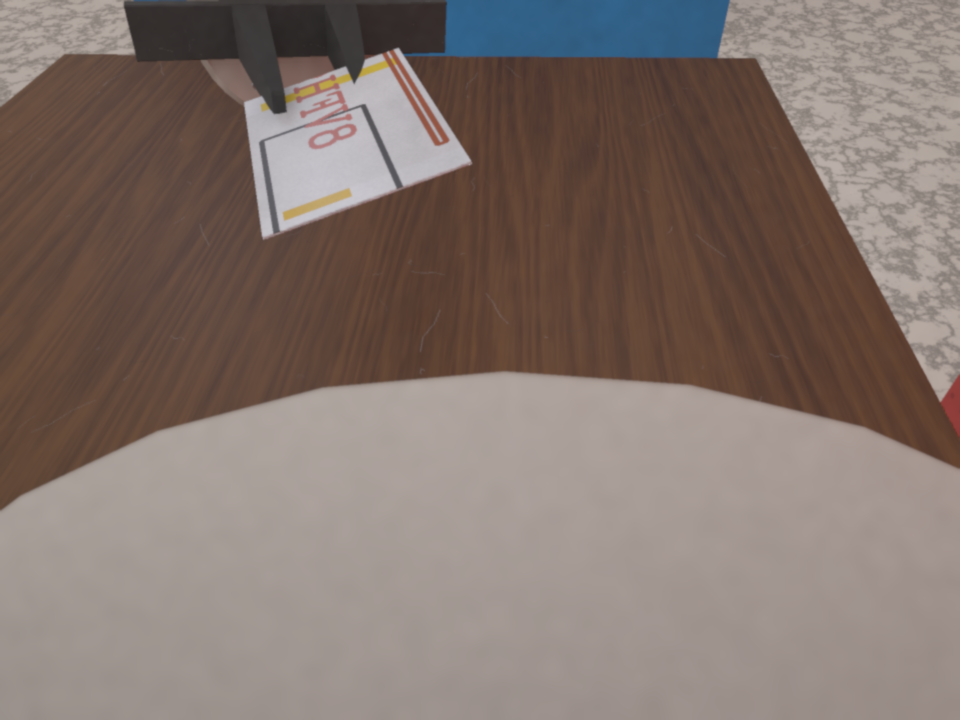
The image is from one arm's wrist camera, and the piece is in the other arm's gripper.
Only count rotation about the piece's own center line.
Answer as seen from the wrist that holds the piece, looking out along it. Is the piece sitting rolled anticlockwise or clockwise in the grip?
Clockwise

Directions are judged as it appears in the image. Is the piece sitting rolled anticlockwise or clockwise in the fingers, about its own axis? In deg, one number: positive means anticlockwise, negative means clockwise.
17.0

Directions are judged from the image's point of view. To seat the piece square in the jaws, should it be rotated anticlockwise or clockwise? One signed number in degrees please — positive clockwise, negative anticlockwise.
17.0
